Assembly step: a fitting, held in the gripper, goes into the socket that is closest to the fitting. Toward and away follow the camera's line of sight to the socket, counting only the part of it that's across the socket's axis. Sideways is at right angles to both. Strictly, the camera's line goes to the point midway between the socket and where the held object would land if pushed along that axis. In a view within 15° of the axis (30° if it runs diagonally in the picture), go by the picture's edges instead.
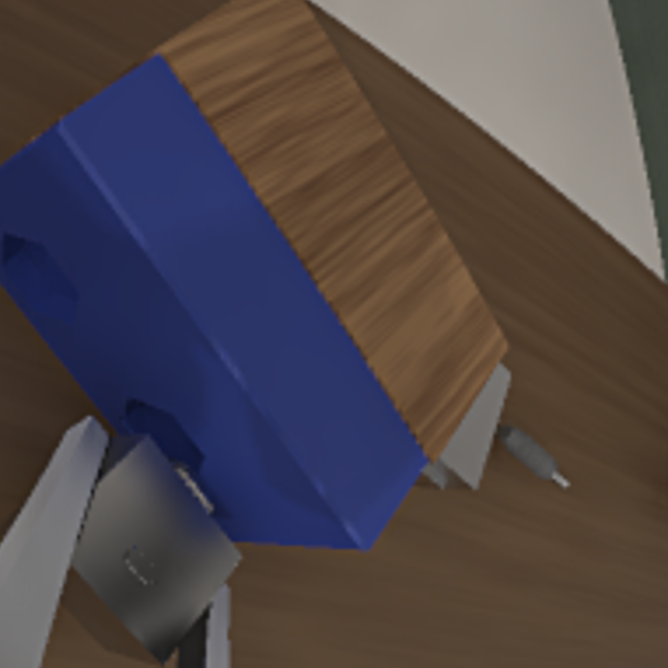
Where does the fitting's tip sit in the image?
[184, 477]
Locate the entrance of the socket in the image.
[161, 438]
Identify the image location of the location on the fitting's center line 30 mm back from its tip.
[98, 574]
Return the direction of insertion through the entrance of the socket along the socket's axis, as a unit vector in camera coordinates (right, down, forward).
[0.54, -0.66, 0.53]
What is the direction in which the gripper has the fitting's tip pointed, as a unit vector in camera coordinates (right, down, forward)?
[0.55, -0.64, 0.54]
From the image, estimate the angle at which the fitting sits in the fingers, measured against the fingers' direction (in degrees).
41°
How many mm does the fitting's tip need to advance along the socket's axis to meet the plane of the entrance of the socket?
2 mm
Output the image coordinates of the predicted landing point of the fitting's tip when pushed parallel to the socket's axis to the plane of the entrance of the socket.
[189, 471]
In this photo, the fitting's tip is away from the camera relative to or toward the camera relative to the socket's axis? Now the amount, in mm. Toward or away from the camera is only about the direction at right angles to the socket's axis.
Away, 4 mm
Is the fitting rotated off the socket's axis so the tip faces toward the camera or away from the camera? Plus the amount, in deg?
0°
